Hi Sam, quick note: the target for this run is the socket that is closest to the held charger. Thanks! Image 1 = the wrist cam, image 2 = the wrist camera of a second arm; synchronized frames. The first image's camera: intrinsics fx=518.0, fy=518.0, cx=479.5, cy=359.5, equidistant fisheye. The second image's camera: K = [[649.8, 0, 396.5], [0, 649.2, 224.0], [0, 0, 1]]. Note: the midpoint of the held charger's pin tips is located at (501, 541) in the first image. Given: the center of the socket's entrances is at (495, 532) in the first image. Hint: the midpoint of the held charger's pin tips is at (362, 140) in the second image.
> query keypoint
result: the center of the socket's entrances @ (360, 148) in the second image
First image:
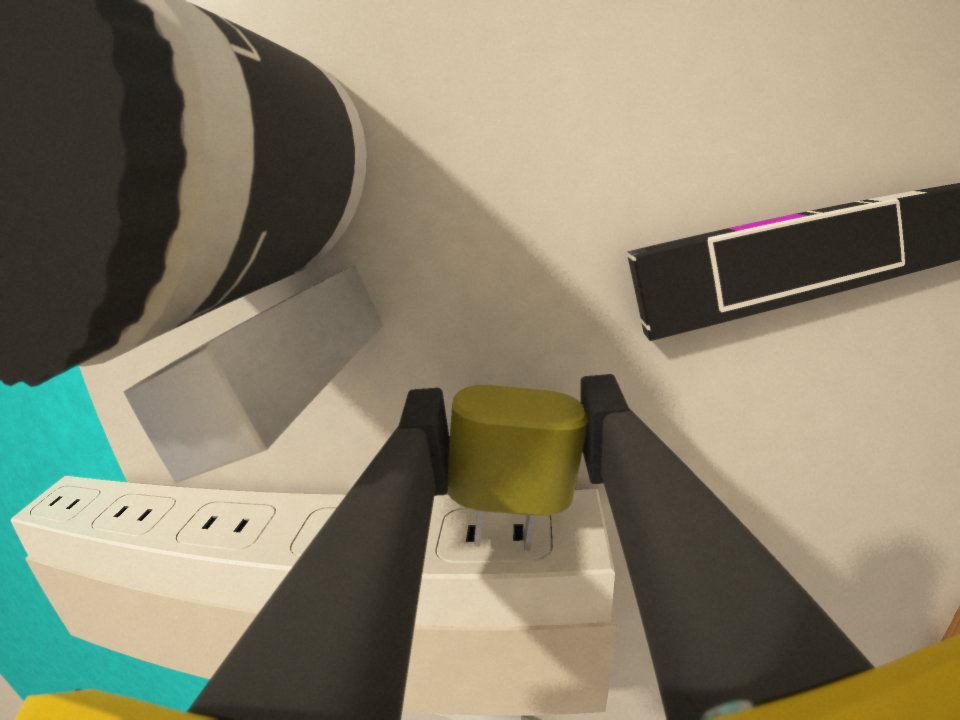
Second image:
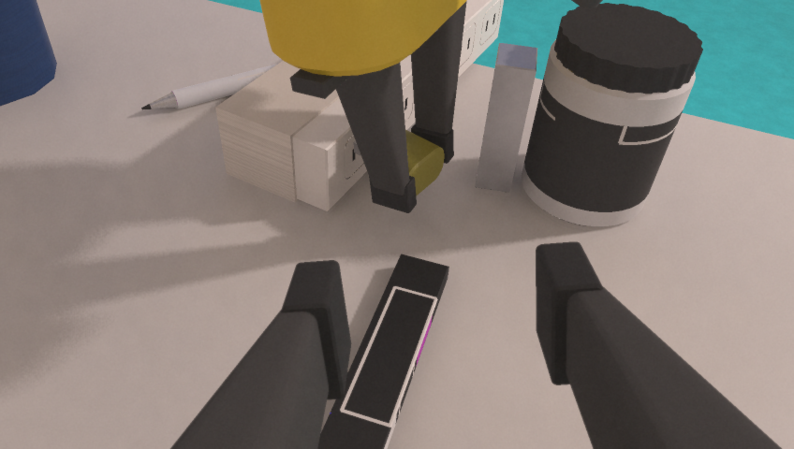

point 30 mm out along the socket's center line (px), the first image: (486, 436)
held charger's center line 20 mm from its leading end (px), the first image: (511, 477)
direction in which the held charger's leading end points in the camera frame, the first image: [-0.09, 0.94, 0.33]
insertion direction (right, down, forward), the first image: [0.09, 0.94, 0.32]
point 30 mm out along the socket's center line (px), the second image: (412, 167)
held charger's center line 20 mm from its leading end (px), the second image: (394, 157)
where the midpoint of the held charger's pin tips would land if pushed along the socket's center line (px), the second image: (358, 138)
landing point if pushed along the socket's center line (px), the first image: (502, 549)

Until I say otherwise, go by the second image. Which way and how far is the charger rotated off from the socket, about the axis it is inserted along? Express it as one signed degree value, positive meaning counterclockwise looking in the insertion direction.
+3.0°

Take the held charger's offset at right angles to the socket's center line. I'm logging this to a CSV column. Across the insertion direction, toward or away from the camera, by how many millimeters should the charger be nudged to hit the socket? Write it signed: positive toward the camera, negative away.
-6.5

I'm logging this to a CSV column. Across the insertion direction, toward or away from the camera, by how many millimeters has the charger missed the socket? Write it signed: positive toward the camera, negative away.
6.5

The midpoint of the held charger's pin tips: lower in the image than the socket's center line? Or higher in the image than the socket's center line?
higher

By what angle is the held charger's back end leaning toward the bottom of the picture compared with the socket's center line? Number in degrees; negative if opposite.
6.8

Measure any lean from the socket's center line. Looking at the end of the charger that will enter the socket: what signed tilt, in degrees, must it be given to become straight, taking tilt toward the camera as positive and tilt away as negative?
7.6°

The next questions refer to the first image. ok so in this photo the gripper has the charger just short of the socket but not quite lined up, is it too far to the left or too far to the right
too far to the right

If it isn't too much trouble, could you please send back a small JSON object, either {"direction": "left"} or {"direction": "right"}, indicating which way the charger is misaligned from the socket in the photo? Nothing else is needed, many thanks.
{"direction": "right"}

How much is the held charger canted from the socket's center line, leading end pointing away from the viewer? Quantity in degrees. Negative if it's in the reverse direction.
0.7

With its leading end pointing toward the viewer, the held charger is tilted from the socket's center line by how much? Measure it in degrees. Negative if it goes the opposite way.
-0.7
